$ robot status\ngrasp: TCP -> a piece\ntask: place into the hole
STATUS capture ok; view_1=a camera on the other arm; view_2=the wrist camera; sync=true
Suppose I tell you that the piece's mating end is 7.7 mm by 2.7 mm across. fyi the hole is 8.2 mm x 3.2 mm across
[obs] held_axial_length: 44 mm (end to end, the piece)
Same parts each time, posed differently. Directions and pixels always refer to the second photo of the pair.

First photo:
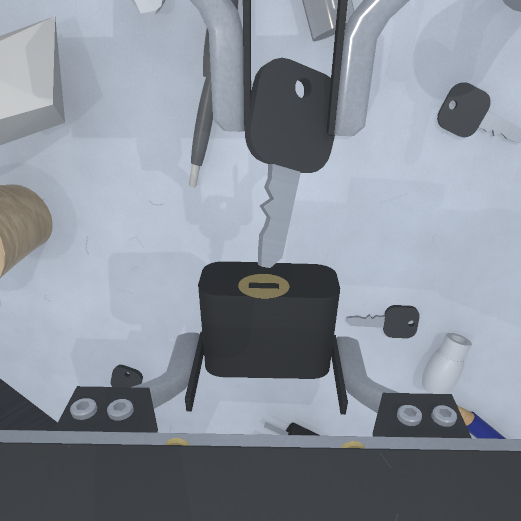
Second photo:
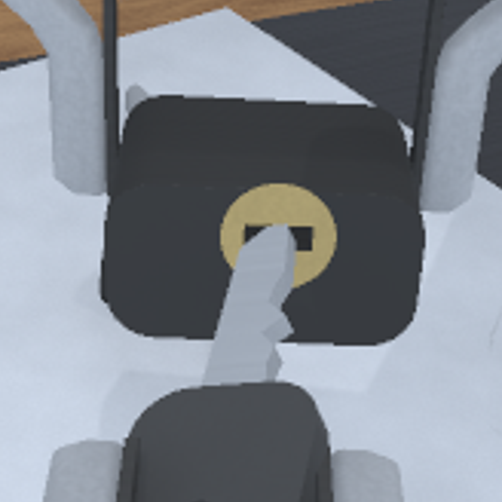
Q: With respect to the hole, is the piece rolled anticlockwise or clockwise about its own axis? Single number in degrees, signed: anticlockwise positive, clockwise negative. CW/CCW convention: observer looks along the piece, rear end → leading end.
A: 21.0

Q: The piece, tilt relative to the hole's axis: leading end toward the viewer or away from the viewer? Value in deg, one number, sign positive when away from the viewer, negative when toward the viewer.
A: -18.5

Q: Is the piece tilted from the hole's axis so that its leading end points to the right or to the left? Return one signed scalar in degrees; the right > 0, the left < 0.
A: 11.9

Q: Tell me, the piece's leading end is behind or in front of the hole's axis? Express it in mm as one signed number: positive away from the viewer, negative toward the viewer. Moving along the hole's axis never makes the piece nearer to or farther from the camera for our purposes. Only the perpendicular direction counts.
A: -4.4

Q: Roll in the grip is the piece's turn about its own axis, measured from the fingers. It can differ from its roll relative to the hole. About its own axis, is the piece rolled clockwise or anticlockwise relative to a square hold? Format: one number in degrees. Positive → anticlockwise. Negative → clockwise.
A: 22.8

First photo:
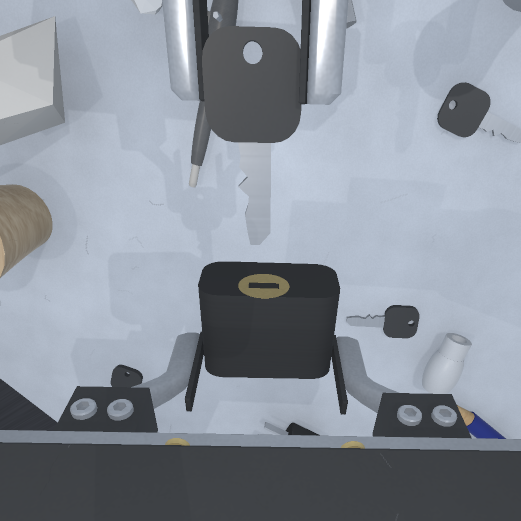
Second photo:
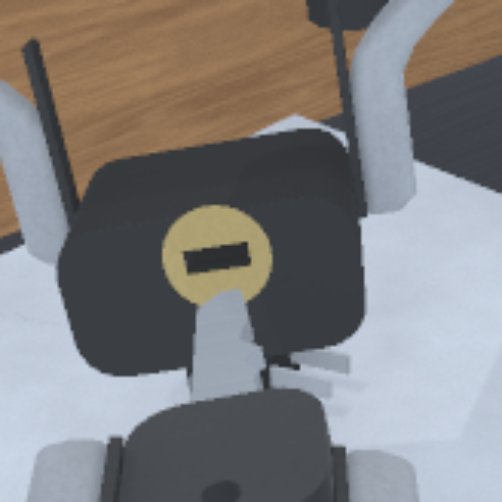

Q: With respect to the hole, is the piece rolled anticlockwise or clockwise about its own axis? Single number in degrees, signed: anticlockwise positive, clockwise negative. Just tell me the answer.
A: 1.7

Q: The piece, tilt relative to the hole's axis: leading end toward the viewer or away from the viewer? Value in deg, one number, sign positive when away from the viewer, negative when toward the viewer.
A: -4.8

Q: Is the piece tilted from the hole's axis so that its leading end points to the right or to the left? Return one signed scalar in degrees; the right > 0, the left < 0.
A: -2.7

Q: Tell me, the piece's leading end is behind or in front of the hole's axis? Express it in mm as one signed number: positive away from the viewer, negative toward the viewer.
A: 0.0

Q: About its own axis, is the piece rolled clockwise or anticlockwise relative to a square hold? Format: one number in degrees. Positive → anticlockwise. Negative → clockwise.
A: 14.7

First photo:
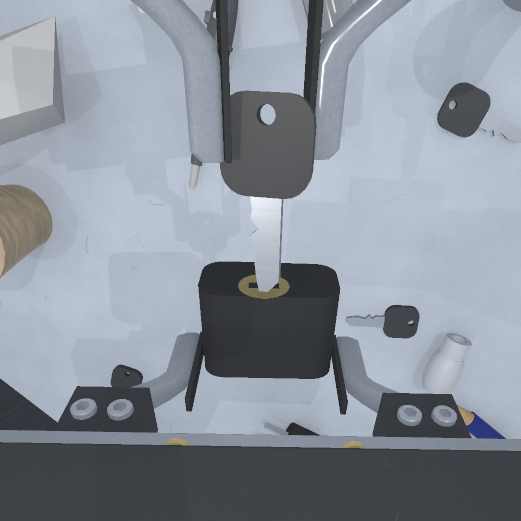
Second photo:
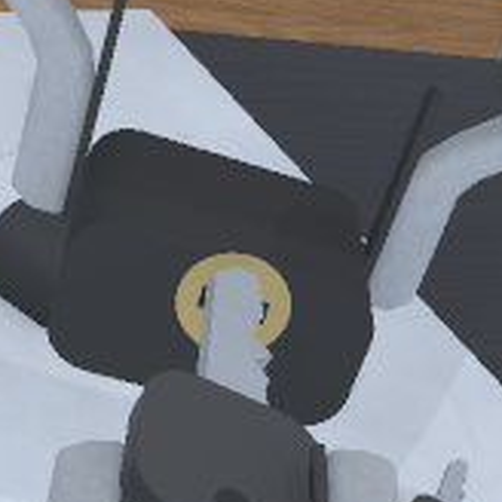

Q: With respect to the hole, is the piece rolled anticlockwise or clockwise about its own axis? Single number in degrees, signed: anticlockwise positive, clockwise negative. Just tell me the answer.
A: -10.9

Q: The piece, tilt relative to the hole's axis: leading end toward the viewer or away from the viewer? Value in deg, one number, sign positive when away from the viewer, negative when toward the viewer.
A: -5.4

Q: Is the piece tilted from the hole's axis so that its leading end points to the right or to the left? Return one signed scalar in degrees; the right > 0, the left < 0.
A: 1.7

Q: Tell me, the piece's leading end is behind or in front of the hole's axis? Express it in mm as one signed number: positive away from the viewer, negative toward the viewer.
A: -4.1

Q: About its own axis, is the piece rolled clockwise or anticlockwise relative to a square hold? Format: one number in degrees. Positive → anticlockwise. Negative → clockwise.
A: -26.0
